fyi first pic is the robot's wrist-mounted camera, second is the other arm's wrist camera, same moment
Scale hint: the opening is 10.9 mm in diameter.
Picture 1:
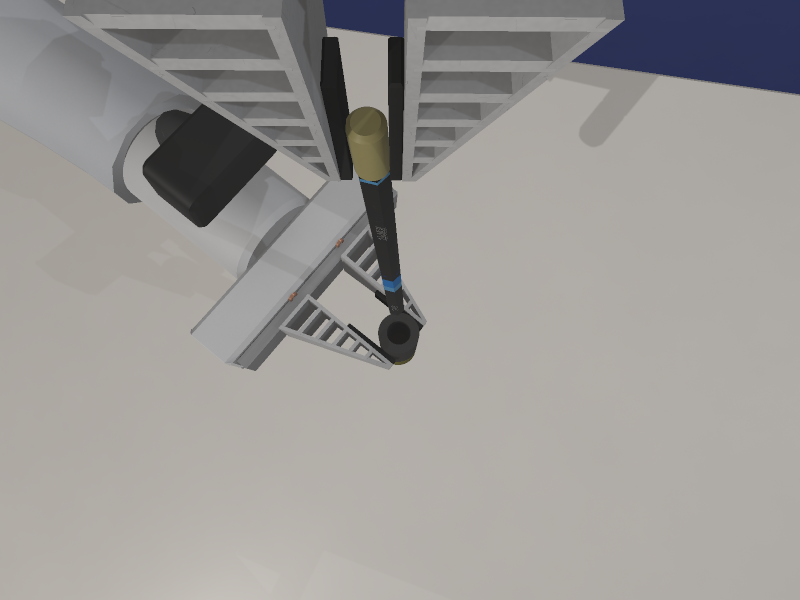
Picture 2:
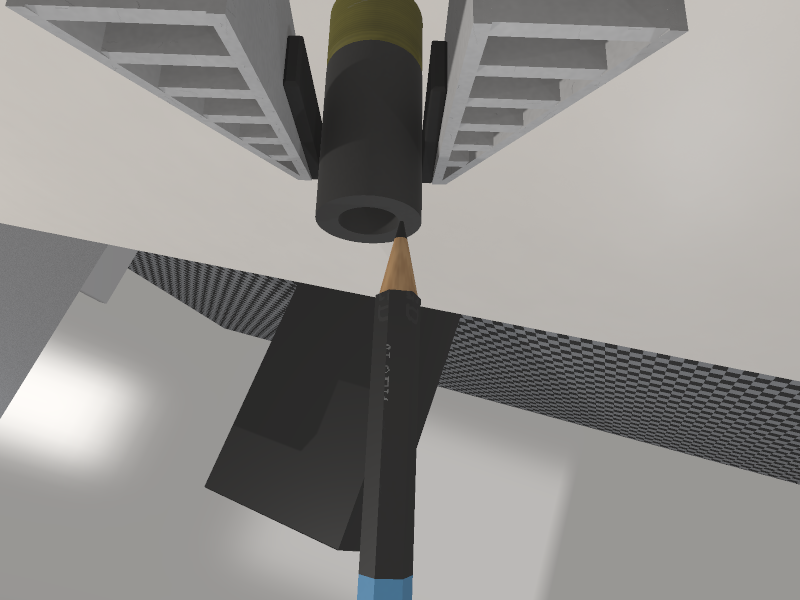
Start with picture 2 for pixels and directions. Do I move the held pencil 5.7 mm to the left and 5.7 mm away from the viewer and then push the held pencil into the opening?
Yes. It's already straight, so go ahead.
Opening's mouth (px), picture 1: [398, 332]
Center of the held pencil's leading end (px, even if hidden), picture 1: [397, 314]
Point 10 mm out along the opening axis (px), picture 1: [398, 328]
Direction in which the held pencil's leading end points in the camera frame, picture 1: [0.03, 0.24, 0.97]
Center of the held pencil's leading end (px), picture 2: [401, 221]
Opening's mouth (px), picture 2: [368, 221]
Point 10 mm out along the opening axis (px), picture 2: [366, 274]
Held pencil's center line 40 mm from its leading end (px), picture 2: [390, 476]
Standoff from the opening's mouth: 2.6 mm
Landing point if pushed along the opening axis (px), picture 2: [401, 207]
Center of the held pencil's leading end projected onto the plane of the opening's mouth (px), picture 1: [397, 315]

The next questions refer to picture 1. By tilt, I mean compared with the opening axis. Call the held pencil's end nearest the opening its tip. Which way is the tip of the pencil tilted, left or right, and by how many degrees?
Right, 2 degrees
